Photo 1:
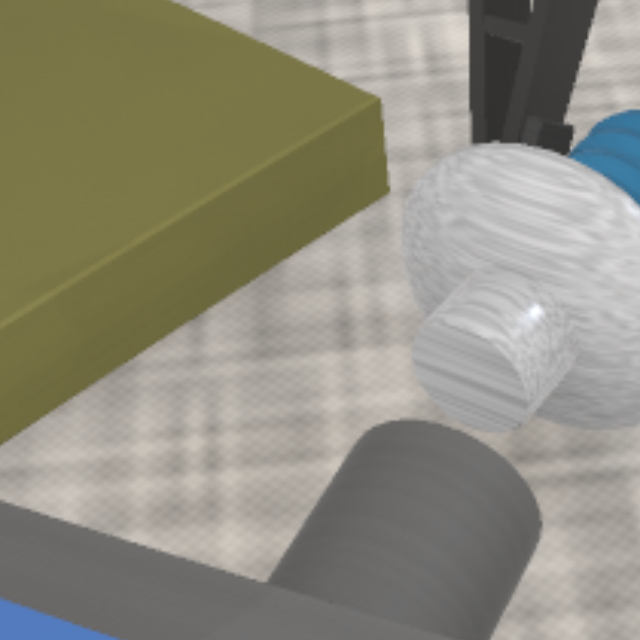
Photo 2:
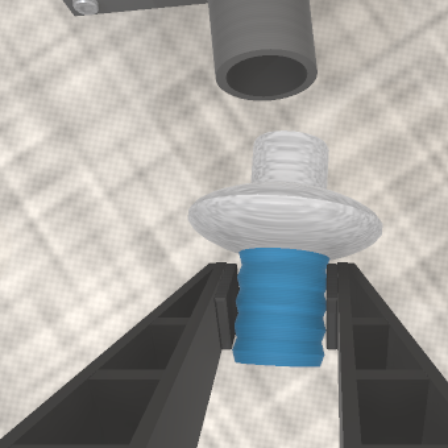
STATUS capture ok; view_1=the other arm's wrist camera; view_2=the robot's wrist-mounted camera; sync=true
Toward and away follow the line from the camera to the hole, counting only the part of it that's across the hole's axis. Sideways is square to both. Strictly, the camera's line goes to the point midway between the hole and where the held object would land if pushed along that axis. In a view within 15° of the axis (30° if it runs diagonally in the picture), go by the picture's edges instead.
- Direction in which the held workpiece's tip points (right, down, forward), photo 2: [0.05, -1.00, 0.08]

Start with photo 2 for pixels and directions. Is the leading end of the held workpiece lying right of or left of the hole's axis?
Right

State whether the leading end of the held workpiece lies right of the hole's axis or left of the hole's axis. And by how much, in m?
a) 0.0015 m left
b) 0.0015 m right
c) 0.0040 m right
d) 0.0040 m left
c
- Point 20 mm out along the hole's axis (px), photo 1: (507, 386)
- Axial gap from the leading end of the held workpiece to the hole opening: 0.0176 m
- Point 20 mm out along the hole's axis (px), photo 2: (275, 160)
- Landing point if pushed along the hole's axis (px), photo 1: (409, 477)
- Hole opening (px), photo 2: (267, 77)
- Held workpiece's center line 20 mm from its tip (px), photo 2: (286, 231)

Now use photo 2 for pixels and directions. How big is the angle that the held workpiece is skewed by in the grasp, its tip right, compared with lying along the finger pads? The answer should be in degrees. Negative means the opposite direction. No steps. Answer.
3
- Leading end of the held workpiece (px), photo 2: (291, 145)
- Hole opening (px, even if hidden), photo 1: (443, 499)
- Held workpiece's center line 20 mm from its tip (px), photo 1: (550, 286)

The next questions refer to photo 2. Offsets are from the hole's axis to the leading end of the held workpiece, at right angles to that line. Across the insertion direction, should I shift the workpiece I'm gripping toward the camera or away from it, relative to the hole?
I should shift it away from the camera.

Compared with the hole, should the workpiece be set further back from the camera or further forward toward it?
Further back
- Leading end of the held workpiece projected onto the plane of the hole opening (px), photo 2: (283, 71)
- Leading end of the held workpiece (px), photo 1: (468, 379)
